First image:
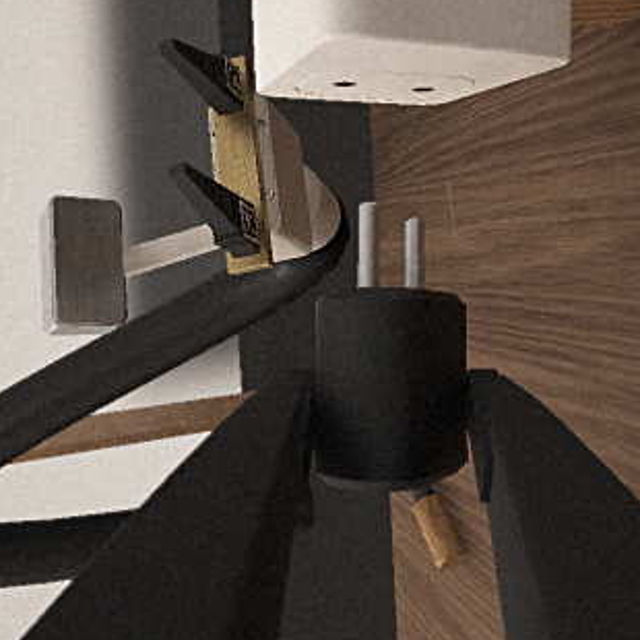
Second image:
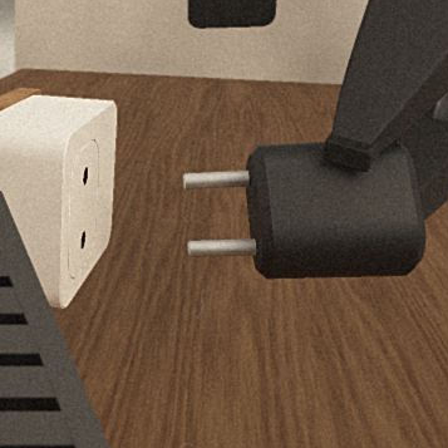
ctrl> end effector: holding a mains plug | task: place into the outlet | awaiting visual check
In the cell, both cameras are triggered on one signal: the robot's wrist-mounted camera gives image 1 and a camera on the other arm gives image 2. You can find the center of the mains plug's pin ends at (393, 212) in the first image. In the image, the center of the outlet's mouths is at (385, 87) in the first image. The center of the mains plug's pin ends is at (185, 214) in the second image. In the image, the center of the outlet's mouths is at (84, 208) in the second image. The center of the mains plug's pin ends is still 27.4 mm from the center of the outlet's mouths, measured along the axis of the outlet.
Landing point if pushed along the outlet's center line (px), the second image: (88, 202)

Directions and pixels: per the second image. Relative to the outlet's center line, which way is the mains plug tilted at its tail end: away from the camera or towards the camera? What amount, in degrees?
Away, 9°
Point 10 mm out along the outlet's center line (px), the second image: (119, 213)

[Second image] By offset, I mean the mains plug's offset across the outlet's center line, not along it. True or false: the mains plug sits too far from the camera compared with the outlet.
True

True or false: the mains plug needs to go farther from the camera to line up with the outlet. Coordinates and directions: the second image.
False

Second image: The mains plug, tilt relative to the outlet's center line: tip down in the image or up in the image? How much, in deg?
Down, 10°

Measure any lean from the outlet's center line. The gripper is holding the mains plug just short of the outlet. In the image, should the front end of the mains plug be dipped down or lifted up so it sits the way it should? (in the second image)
up
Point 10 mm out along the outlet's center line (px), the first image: (386, 133)

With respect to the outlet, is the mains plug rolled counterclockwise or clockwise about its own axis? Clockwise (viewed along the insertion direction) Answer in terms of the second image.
Clockwise

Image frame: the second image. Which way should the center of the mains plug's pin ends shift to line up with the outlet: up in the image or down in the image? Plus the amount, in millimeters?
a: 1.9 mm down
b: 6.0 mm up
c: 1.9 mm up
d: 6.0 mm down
a

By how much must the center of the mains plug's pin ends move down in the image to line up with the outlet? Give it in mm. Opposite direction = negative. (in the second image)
1.9
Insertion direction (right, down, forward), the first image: [-0.02, -0.99, -0.11]
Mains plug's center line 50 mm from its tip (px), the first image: (393, 447)

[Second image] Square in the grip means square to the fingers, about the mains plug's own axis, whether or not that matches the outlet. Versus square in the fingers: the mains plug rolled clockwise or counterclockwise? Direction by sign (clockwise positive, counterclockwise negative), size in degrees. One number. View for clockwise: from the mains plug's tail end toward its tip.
-31
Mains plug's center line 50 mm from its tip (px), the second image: (383, 207)
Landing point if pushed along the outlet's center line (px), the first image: (391, 83)
